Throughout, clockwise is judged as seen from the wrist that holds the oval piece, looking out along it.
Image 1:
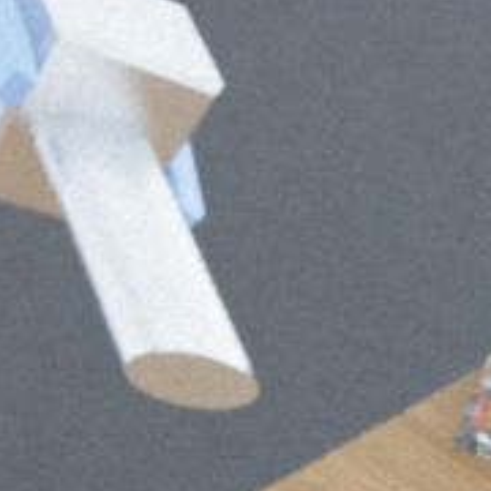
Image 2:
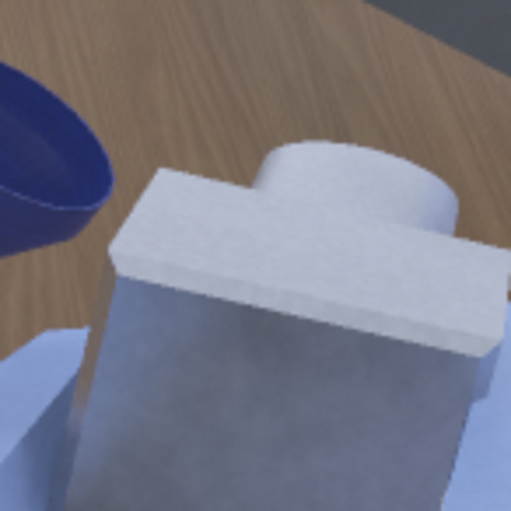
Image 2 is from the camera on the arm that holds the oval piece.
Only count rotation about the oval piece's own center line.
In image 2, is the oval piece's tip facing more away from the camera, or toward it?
Away
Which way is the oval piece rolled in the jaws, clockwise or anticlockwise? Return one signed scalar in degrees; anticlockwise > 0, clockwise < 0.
-18
